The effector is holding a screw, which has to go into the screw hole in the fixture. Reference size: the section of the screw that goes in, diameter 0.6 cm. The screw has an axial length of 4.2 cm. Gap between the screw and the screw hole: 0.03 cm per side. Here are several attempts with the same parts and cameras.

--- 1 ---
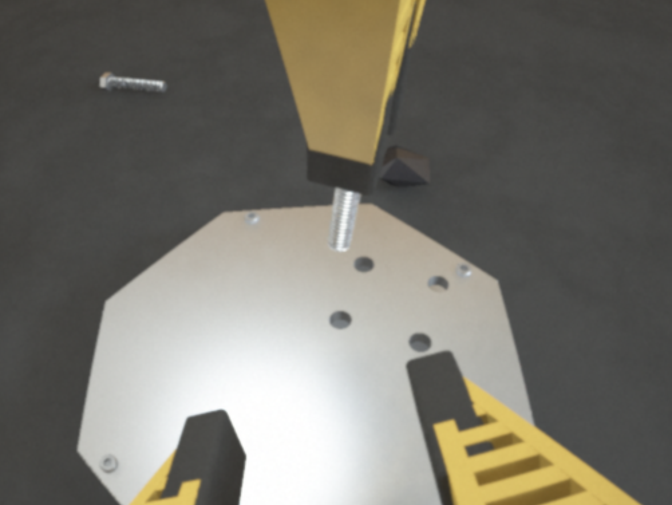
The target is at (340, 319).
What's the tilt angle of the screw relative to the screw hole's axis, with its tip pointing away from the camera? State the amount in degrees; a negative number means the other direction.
2

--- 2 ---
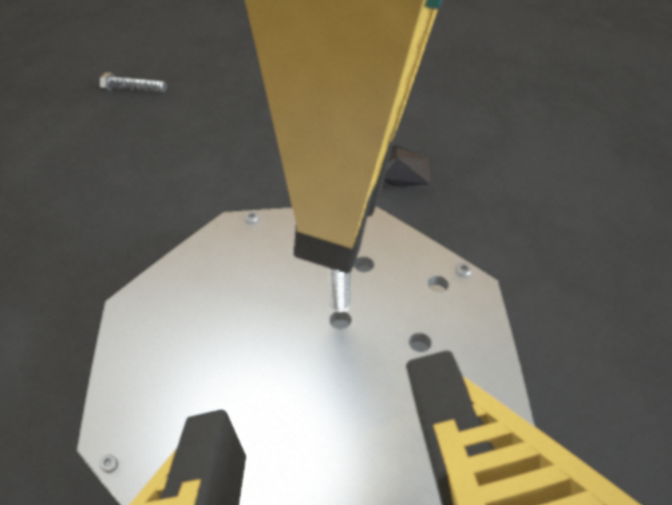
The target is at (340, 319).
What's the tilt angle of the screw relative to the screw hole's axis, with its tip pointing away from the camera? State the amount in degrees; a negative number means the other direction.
0

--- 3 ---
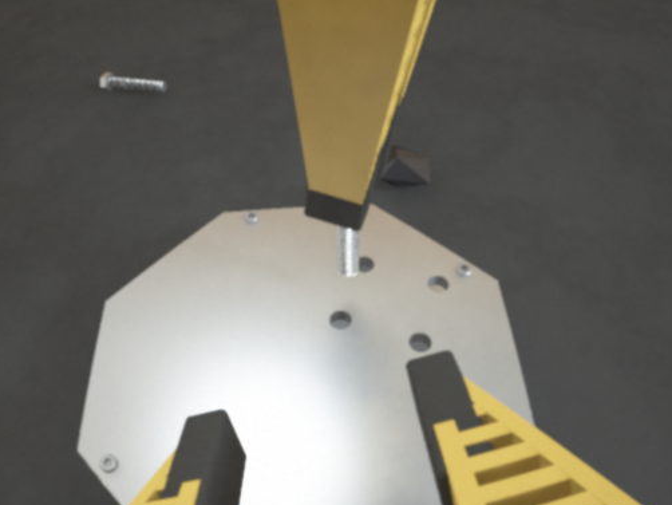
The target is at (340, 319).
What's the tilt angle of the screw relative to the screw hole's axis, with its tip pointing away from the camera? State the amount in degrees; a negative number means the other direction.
0

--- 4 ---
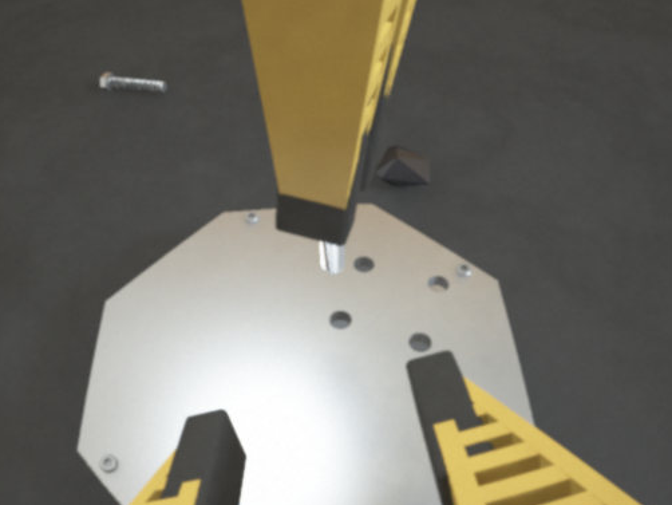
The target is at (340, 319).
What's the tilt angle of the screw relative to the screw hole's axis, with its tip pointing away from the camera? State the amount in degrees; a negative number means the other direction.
12

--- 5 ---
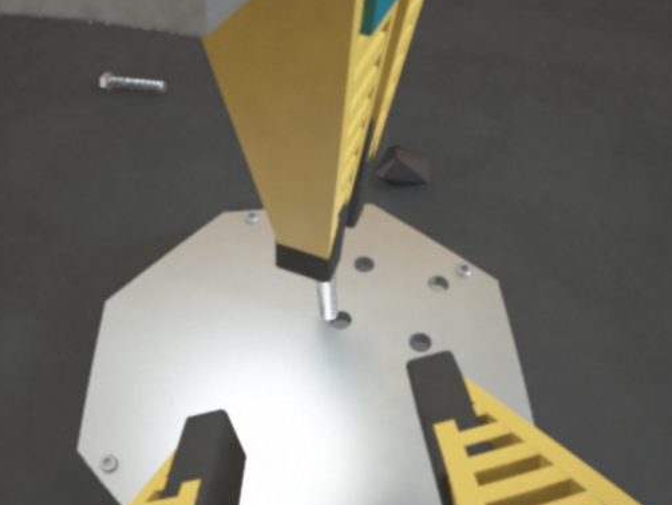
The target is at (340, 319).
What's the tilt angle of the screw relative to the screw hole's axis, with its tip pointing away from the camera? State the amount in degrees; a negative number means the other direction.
-1

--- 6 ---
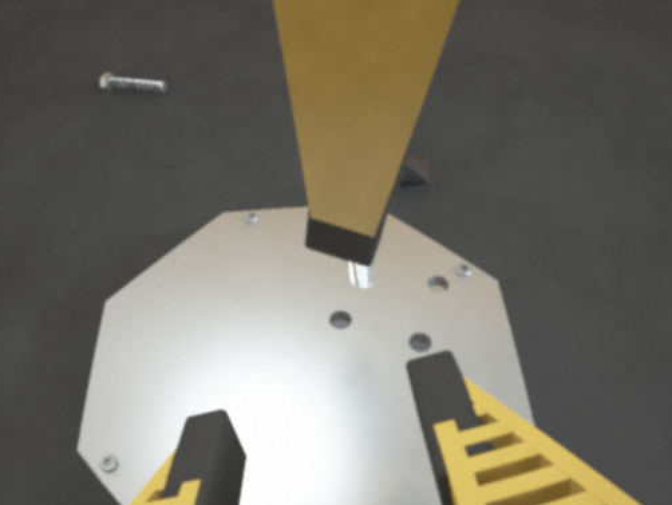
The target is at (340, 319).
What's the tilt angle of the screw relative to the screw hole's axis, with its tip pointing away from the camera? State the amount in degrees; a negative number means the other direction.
10

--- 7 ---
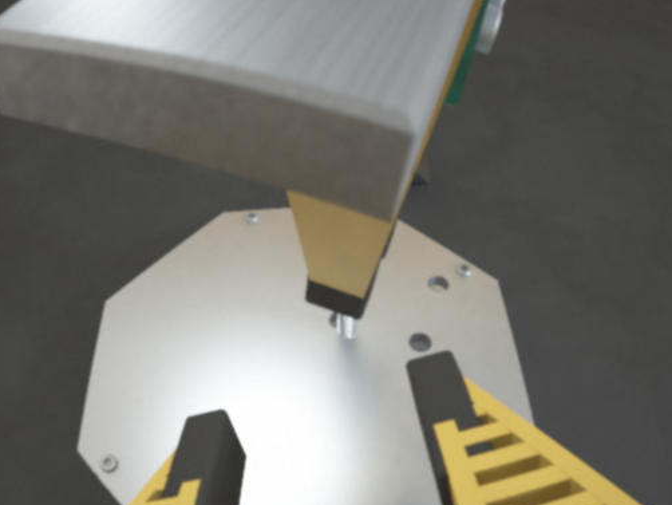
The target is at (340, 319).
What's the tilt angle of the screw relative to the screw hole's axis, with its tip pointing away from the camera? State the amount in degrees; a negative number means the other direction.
5

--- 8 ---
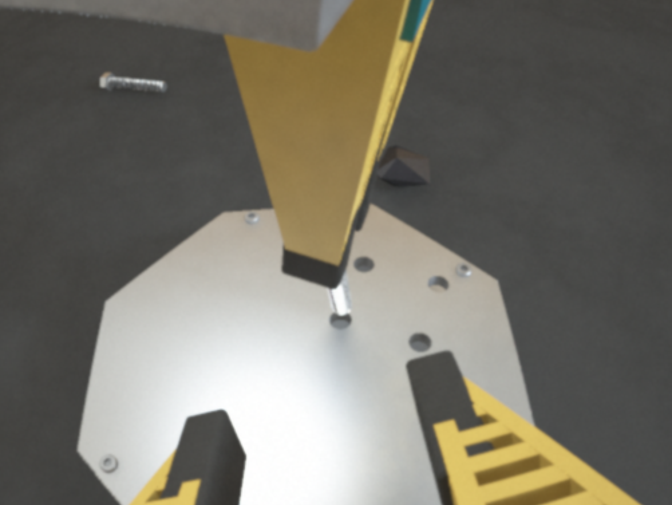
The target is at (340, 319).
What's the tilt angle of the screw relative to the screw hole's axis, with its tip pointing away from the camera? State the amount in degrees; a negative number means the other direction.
4
